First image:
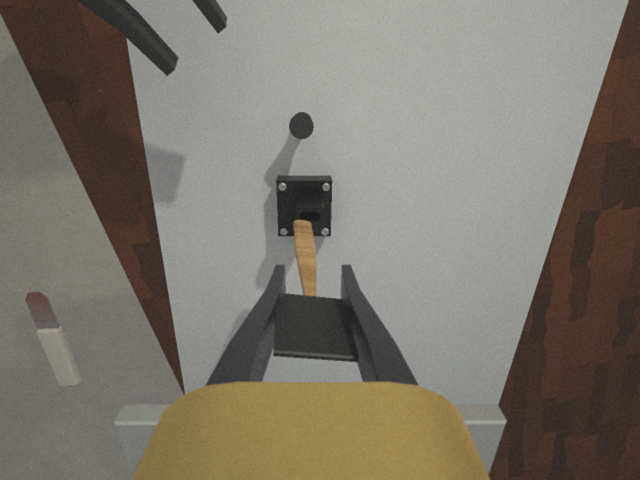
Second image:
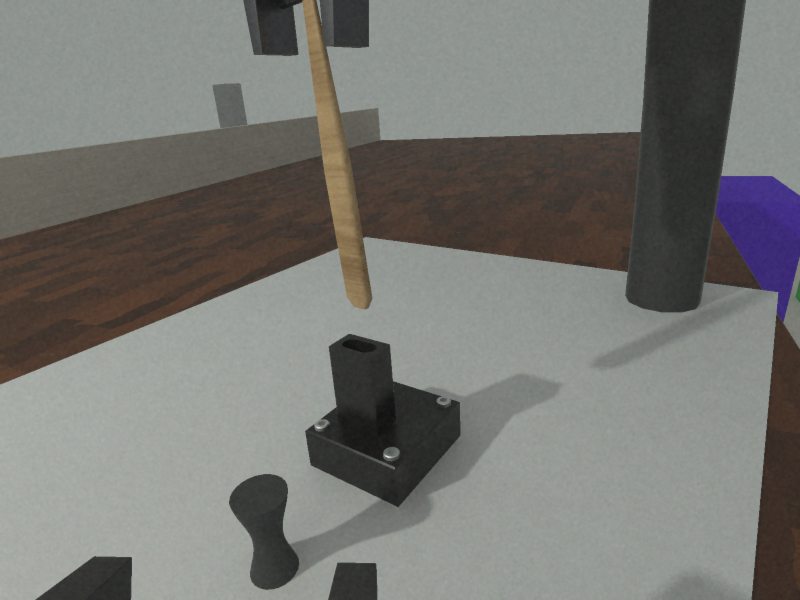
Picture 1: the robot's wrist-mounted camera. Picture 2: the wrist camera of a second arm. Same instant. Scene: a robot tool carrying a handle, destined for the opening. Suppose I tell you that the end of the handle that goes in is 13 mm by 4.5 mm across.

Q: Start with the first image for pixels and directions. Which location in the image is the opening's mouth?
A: (309, 216)

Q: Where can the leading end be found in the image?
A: (302, 222)

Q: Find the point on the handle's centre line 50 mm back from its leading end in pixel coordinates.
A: (305, 248)

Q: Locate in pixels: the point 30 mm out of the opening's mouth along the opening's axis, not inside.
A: (309, 230)

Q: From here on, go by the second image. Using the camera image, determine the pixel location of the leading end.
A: (361, 306)

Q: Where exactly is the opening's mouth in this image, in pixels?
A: (359, 345)

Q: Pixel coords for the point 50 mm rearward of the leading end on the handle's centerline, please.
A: (339, 180)

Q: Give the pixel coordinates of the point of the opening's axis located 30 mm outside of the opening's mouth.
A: (352, 279)

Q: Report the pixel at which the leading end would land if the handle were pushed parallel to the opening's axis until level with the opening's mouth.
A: (365, 351)

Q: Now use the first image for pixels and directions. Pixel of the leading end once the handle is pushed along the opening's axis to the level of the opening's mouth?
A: (302, 213)

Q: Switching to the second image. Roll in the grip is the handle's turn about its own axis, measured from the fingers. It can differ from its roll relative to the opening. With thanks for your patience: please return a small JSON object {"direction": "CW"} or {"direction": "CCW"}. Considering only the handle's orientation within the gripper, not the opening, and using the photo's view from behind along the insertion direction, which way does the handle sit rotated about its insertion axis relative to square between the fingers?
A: {"direction": "CW"}

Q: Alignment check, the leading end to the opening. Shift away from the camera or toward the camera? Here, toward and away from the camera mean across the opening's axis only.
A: away

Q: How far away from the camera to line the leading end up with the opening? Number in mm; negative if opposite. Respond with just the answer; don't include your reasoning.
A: 6

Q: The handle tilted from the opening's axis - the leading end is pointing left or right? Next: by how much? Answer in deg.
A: right, 4°

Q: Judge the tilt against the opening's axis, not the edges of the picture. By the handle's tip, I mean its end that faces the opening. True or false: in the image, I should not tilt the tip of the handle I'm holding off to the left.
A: False

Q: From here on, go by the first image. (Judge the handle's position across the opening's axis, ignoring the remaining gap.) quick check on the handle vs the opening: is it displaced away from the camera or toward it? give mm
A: toward the camera, 3 mm
